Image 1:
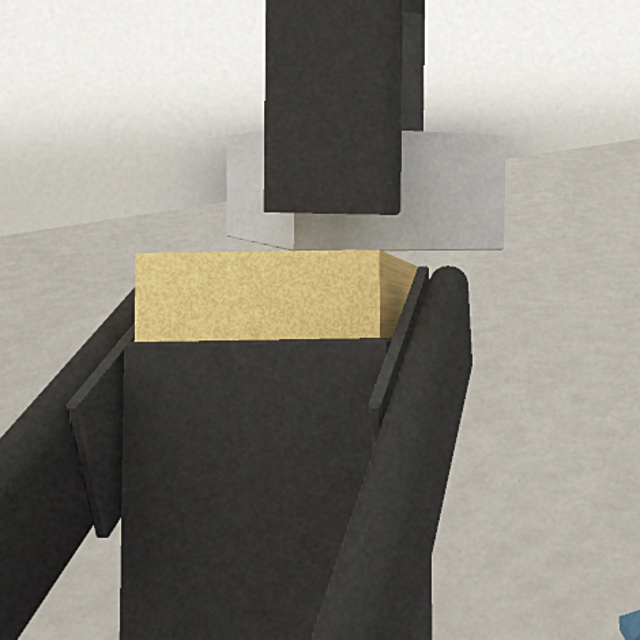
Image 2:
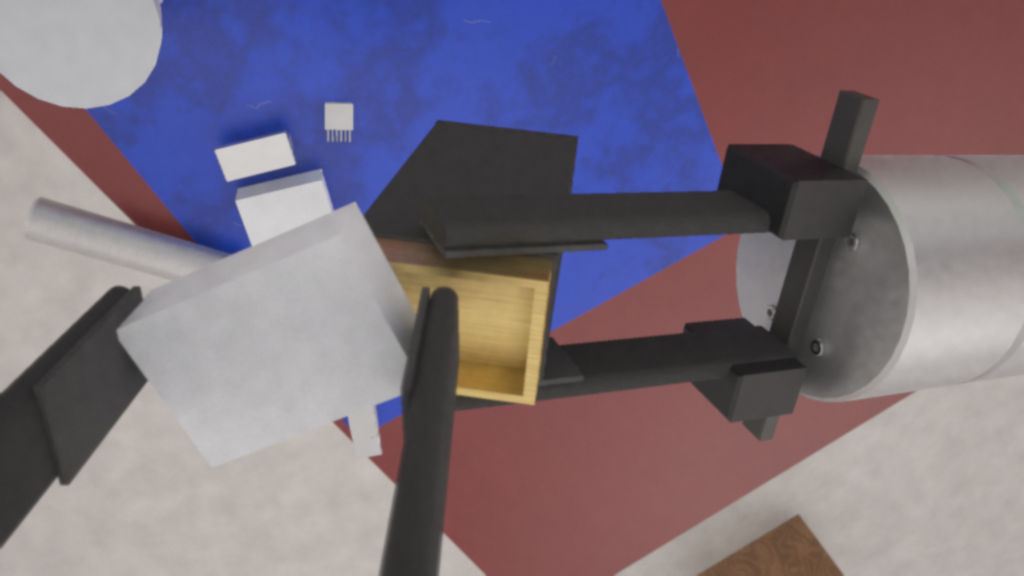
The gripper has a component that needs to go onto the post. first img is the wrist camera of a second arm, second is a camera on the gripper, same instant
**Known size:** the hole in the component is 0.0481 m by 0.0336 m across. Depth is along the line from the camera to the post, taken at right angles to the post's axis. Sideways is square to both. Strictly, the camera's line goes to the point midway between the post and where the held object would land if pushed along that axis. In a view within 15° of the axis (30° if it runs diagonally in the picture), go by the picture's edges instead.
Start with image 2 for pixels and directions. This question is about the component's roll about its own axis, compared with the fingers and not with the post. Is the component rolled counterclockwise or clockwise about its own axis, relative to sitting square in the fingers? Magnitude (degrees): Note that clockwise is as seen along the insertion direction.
24° counterclockwise

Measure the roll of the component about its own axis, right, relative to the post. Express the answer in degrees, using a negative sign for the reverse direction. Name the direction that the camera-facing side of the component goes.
-28

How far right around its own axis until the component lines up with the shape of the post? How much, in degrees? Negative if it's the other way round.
28

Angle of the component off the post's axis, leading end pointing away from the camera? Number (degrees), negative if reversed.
5

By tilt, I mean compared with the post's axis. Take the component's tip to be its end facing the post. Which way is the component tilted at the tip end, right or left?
Left

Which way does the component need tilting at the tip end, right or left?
Right

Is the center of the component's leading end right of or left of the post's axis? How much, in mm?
31 mm left

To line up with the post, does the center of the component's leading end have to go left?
no
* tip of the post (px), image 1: (299, 262)
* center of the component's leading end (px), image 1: (356, 243)
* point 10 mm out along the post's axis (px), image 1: (300, 199)
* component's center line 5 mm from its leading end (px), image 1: (356, 216)
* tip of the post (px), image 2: (439, 332)
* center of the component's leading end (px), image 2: (293, 315)
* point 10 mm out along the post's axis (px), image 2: (430, 354)
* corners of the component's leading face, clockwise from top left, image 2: (151, 289), (355, 201), (430, 340), (239, 416)
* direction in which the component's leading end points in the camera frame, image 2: [-0.01, -0.42, 0.91]
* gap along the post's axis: 6 mm
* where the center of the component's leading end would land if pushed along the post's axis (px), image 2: (302, 303)
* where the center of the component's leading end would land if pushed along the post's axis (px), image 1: (356, 273)

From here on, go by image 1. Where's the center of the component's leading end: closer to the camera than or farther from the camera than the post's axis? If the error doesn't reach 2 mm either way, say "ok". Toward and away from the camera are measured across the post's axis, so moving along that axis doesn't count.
farther

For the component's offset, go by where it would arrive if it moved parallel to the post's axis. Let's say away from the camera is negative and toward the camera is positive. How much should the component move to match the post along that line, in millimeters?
+32 mm
